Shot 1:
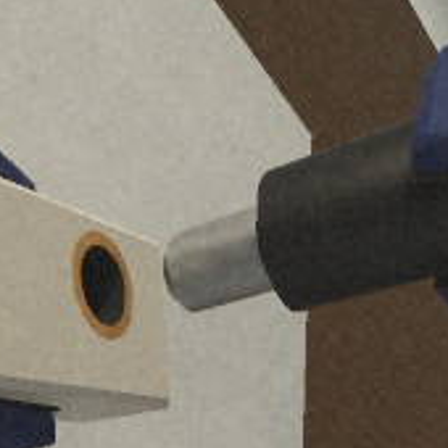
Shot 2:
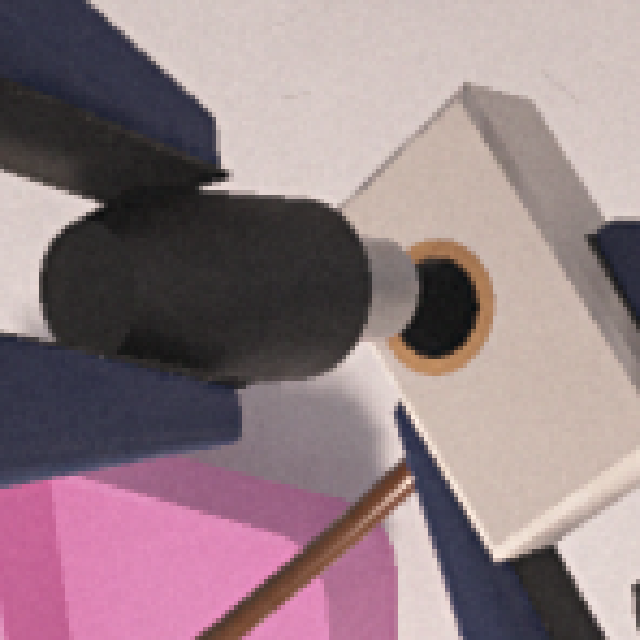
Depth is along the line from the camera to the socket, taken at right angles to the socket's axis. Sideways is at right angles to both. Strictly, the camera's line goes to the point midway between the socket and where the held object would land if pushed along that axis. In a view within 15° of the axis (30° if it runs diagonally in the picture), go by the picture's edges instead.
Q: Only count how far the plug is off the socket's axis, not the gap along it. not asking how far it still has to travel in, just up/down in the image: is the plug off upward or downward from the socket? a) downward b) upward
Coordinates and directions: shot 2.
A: b
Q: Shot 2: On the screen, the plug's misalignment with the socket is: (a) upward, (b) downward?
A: (a) upward
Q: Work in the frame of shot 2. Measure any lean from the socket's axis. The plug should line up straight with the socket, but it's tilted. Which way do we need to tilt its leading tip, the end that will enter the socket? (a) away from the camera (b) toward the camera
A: a
